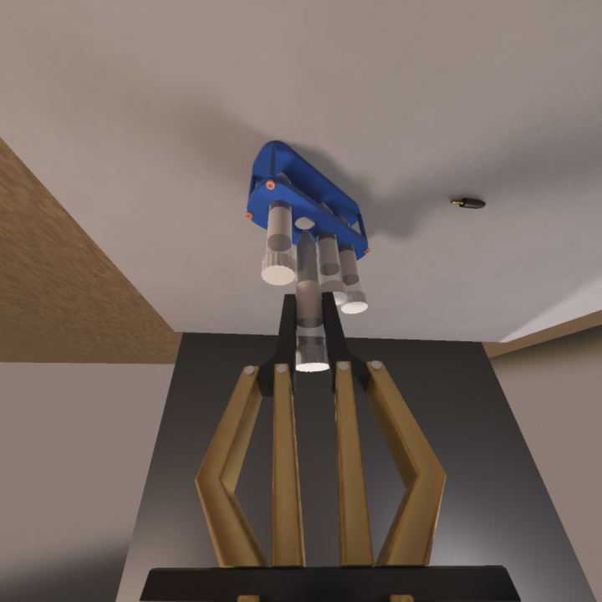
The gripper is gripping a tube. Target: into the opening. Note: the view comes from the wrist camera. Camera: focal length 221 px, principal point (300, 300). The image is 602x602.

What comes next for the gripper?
It's lined up and straight, so guide it straight in.
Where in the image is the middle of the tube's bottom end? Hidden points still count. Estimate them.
(305, 231)
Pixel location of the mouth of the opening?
(305, 227)
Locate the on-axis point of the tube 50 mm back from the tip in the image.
(307, 279)
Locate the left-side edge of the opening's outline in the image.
(294, 227)
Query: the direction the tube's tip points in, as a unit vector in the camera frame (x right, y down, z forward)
[-0.03, -0.87, 0.49]
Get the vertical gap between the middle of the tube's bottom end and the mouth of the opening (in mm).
5.5 mm
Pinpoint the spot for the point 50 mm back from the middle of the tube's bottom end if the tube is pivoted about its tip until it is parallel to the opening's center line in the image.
(307, 279)
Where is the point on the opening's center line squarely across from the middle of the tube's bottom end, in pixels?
(305, 231)
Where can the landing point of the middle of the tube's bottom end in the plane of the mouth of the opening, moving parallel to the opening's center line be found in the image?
(305, 227)
